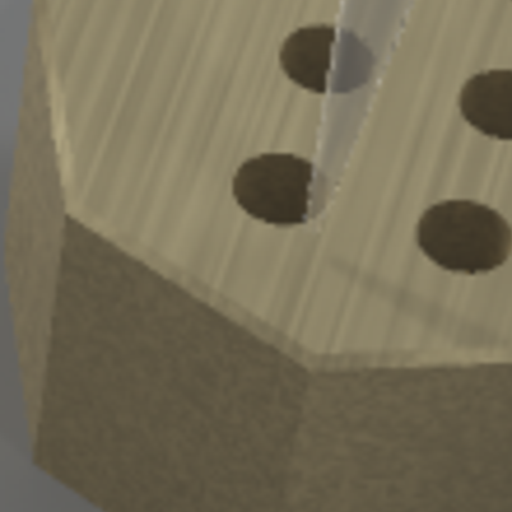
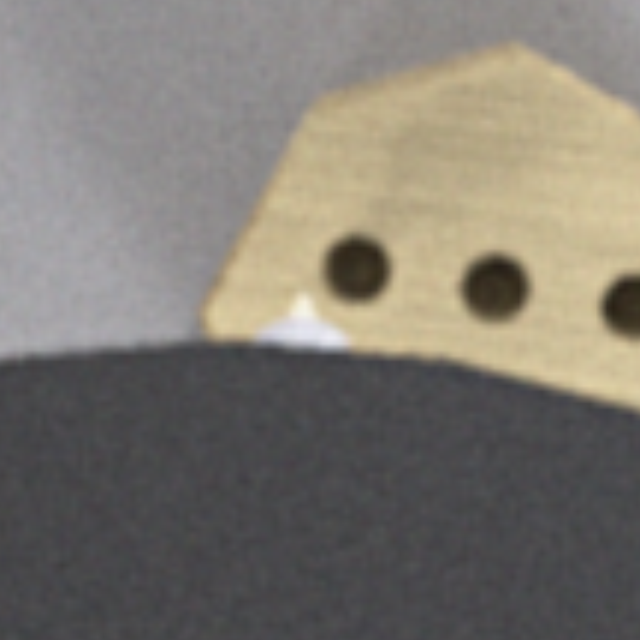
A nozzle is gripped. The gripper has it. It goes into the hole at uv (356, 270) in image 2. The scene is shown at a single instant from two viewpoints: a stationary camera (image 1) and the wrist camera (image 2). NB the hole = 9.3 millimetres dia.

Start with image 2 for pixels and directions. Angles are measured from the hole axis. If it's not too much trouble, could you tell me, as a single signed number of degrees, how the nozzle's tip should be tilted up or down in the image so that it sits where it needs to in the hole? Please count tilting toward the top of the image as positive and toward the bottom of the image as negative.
-3°
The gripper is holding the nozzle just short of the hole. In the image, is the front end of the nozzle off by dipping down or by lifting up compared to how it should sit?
up
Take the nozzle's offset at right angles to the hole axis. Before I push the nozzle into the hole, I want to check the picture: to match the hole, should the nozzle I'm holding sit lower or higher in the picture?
higher
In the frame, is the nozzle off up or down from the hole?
down
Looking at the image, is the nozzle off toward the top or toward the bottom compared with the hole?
It's off toward the bottom of the image.
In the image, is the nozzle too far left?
Yes
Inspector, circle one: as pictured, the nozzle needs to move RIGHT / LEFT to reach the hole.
Right
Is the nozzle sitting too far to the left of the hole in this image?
Yes
